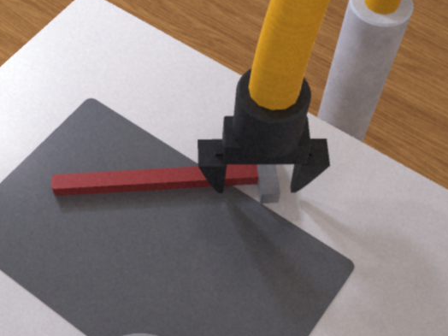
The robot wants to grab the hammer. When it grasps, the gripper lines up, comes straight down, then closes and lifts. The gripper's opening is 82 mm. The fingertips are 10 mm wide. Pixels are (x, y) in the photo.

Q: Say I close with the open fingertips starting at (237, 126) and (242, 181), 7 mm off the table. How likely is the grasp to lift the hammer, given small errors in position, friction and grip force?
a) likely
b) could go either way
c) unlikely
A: b
